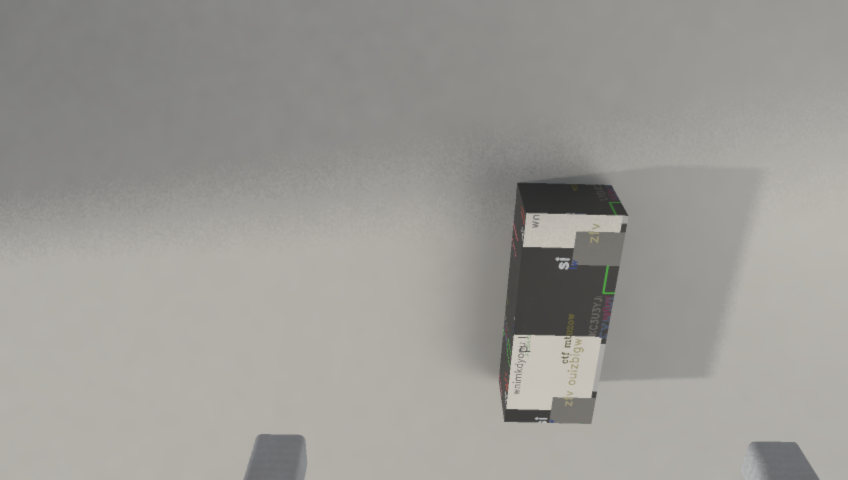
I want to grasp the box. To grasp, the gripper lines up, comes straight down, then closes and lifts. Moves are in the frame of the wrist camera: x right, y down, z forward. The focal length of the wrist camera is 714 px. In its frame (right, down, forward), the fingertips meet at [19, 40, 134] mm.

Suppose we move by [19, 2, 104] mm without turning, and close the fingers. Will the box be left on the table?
No.
